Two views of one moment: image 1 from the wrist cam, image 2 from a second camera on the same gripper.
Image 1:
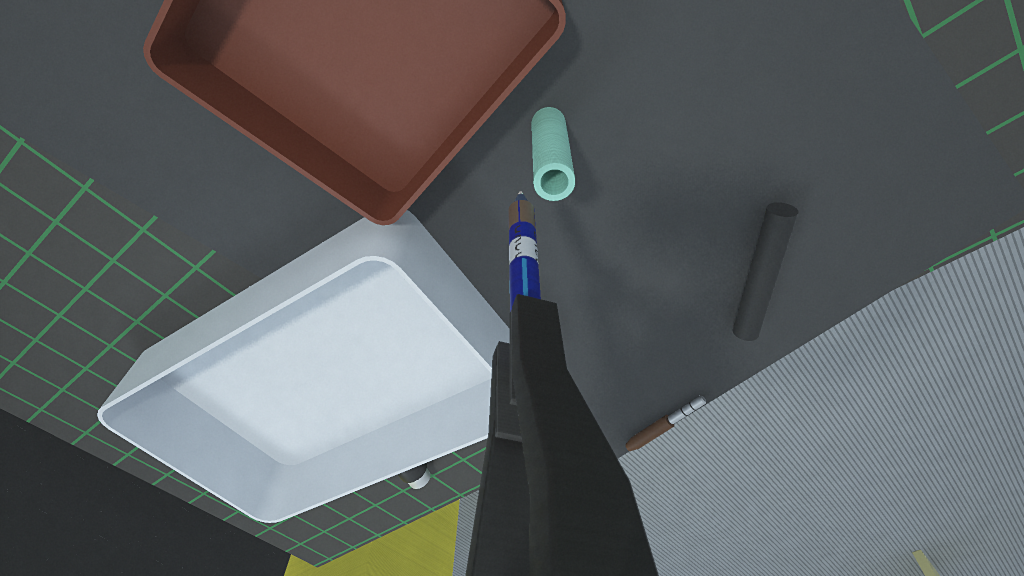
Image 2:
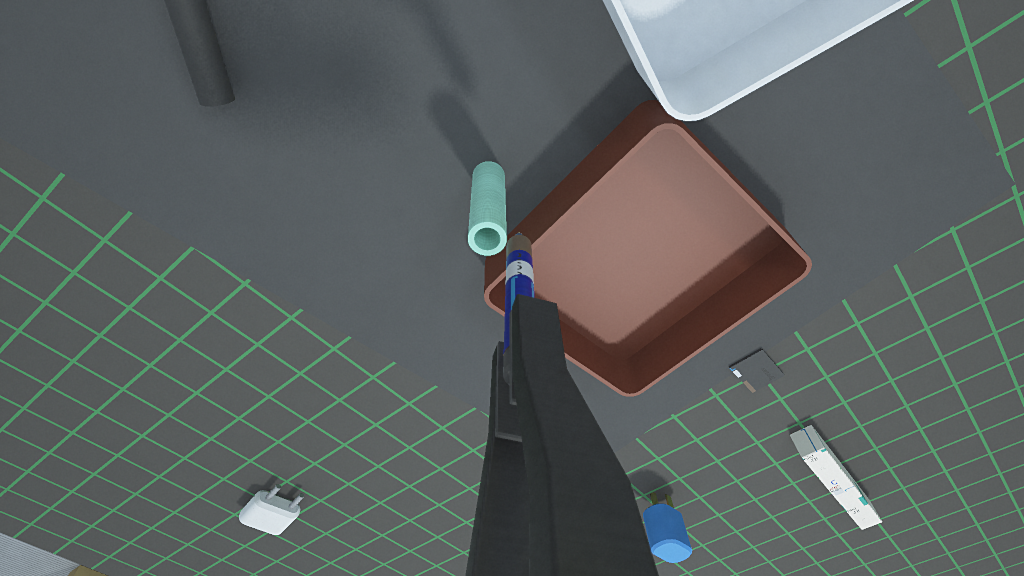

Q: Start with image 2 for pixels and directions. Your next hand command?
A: Swing the held pen's tail end 6° to the far side, pivoting on its leading end. Move the held pen 13.5 mm left and 3.6 mm to the far side. Then push it straight in.
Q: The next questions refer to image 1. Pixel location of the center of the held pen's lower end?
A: (520, 192)
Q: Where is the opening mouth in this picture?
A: (554, 182)
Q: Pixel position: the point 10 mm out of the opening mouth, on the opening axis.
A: (555, 194)
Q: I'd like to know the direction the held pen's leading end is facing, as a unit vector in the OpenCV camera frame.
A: [-0.02, -0.68, 0.73]
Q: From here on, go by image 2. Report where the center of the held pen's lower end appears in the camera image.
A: (518, 233)
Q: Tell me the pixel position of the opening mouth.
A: (487, 239)
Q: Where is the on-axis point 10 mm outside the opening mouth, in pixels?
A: (487, 251)
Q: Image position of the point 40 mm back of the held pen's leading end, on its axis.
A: (519, 279)
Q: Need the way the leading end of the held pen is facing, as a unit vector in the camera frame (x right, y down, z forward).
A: [0.00, -0.49, 0.87]
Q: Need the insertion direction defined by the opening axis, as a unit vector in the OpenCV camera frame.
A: [-0.03, -0.58, 0.81]
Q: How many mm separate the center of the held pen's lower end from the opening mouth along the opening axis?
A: 1.6 mm
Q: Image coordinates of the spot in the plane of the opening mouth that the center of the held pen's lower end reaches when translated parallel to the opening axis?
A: (518, 231)
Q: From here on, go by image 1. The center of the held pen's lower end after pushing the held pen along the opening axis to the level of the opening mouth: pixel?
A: (520, 190)
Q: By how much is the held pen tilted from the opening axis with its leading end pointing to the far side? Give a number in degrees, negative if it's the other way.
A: -6
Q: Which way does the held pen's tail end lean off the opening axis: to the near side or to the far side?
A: far side
